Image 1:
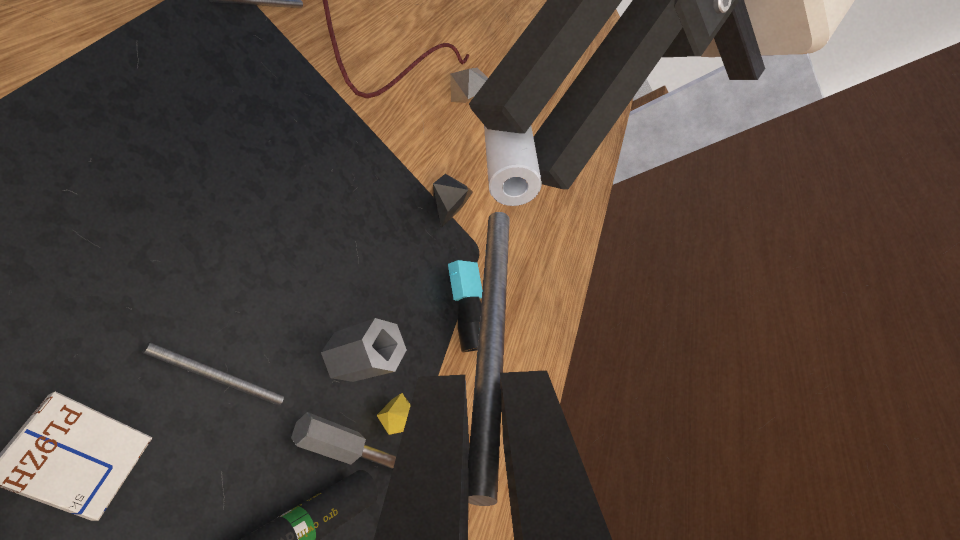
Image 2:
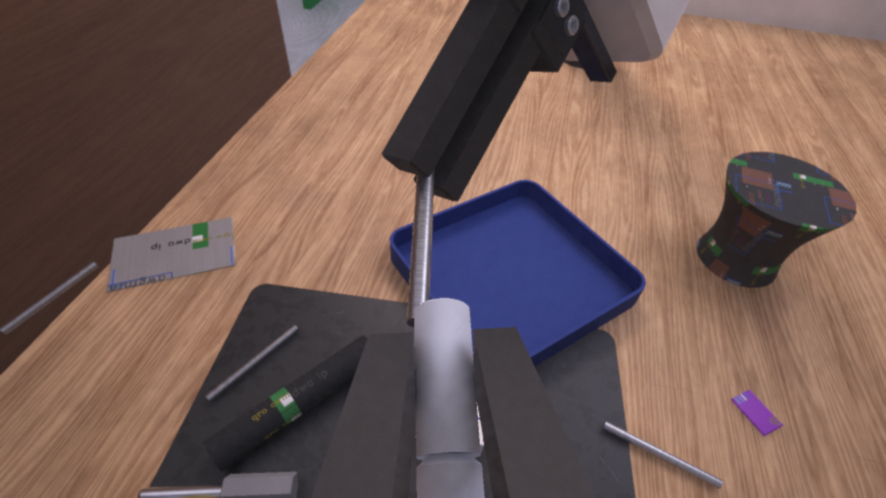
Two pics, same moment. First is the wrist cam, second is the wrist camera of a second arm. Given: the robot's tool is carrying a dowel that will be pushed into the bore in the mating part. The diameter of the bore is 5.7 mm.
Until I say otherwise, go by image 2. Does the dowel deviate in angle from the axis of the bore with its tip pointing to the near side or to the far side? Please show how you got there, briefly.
Tip at (417, 323)
30 mm back along its center line: (422, 224)
If it were straight, that would be at (415, 218)
The difference has a component of 5.2 px to the far side
At about 2.05 px/mm, that's 5.2 / 2.05 = 2.5 mm
Its back end leans asin(2.5 / 30) = 5° that way, so its tip points to the near side
Final answer: near side
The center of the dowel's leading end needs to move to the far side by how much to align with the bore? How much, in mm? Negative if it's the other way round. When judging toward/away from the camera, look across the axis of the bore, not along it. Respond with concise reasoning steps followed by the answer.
Image 2: tip at (417, 323), bore at (441, 309)
Image 1: tip at (498, 219), bore at (515, 187)
Let g be the gap along the axis, d the offset away from image 2's camera, and s the offset to the right in image 2
s ≈ -5.6 mm
In image 2 it looks -3.0 mm out along the axis: 0.92 g - 0.39 d - 0.01 s = -3.0
In image 1 it looks -5.0 mm across the axis (right is positive): -0.88 d - 0.48 s = -5.0
Solving: g = 0.4 mm, d = 8.7 mm
Final answer: -8.7
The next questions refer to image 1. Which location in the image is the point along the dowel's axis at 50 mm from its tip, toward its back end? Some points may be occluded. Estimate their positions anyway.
(486, 409)
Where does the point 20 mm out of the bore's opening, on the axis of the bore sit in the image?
(523, 250)
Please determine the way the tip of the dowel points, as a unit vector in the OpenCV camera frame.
[0.07, -0.75, 0.66]
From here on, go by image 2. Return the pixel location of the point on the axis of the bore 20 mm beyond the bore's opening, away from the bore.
(438, 233)
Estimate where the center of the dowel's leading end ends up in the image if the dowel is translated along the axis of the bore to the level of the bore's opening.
(417, 324)
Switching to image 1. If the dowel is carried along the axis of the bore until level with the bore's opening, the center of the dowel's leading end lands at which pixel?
(498, 218)
